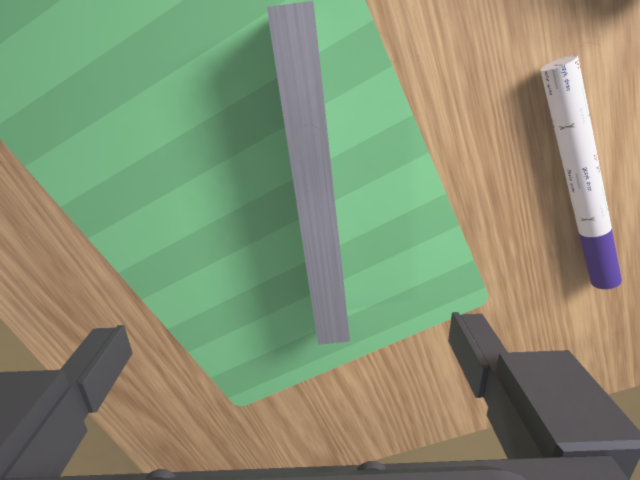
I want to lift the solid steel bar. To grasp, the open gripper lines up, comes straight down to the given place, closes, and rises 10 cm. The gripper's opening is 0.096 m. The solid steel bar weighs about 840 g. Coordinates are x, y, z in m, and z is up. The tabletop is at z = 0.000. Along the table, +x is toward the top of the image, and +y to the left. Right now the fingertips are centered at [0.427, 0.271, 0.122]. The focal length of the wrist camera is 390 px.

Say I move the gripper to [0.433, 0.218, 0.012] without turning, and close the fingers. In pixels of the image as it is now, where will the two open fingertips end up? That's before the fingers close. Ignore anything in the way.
[307, 198] and [481, 192]

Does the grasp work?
No.

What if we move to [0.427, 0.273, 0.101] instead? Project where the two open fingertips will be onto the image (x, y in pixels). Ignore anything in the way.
[148, 299] and [424, 289]

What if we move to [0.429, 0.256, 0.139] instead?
[154, 373] and [526, 358]

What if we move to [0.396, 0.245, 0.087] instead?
[243, 342] and [473, 333]

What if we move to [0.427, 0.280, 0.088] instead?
[144, 279] and [397, 270]
